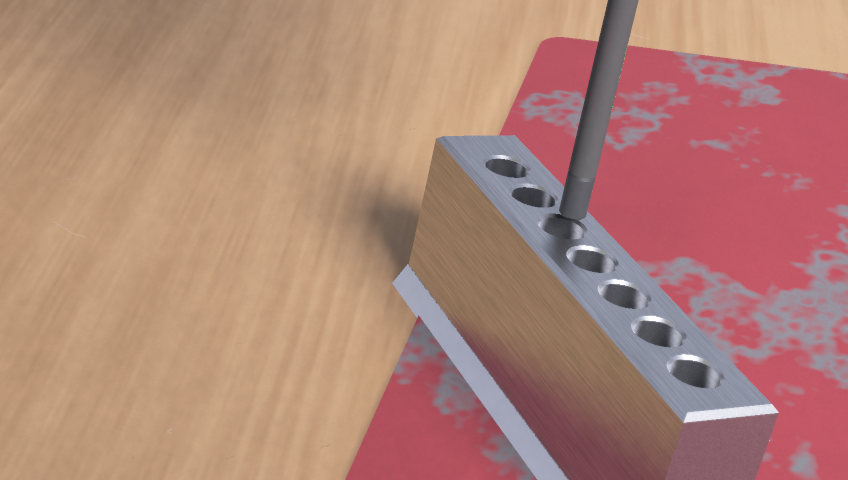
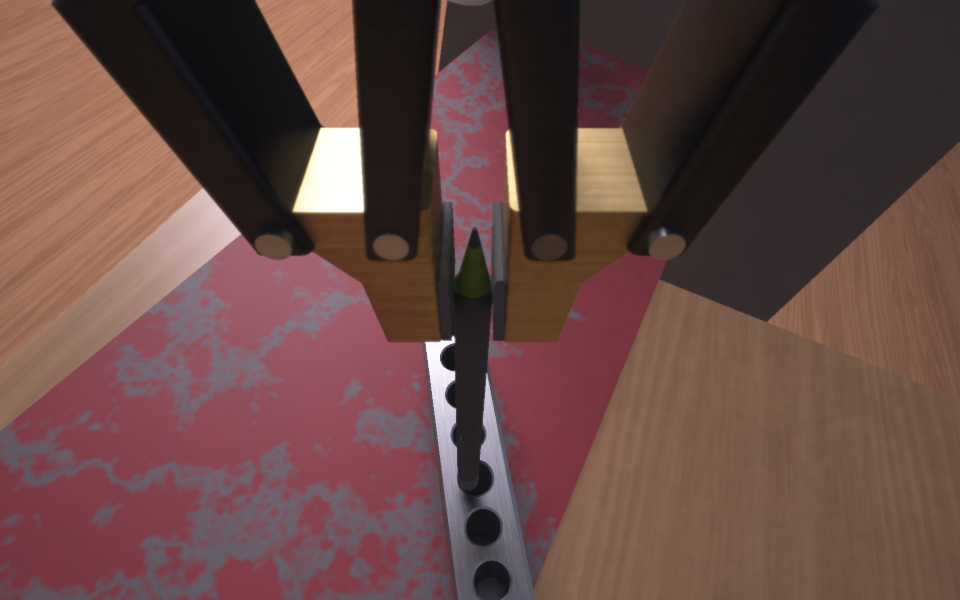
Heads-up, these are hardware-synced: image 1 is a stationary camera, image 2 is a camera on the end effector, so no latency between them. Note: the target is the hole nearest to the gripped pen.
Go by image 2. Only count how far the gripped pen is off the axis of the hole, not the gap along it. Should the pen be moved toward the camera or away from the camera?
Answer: away from the camera
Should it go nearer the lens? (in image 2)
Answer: No
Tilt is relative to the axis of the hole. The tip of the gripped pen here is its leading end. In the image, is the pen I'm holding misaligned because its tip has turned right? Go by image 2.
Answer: No
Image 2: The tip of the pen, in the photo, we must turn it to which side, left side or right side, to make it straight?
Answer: right
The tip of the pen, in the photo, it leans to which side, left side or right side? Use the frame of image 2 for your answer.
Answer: left
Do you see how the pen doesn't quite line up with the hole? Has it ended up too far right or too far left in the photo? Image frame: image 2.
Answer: It's ended up too far left.
